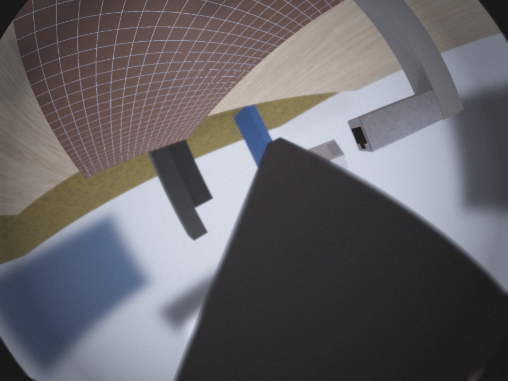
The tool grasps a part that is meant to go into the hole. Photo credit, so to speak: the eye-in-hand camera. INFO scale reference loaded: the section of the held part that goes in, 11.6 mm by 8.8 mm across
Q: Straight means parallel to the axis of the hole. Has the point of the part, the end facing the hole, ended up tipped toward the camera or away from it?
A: Toward the camera
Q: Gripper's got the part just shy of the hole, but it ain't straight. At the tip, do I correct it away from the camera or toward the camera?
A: Away
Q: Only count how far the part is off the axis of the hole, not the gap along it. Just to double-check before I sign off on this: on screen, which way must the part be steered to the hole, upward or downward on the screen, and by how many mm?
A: Upward, 3.4 mm
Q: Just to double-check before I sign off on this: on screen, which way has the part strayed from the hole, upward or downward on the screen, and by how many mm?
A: Downward, 3.4 mm
